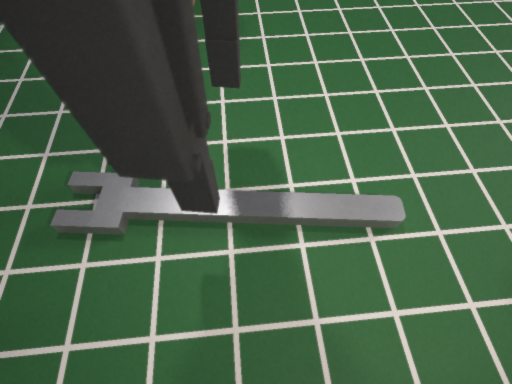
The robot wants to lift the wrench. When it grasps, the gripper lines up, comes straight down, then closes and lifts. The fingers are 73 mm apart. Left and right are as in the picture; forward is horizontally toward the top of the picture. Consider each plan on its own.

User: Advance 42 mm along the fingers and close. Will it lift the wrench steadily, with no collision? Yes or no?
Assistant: Yes

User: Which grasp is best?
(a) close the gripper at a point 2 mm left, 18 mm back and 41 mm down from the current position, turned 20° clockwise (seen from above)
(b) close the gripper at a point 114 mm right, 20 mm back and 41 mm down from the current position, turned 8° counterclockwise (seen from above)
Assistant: (a)

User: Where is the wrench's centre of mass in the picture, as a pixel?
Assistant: (216, 206)

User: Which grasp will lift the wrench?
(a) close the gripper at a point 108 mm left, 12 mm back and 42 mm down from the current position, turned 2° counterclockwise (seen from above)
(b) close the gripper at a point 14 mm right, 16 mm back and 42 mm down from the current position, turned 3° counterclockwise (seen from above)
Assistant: (b)

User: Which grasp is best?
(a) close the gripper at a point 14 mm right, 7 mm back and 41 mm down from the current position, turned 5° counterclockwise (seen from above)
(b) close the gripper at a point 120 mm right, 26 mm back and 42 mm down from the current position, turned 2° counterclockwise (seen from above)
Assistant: (a)

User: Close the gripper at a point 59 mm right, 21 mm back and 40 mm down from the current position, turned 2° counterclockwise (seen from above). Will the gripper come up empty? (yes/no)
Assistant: no

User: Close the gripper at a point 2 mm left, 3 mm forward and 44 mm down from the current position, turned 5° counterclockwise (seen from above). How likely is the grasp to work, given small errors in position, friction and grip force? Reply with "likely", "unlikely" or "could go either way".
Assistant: likely
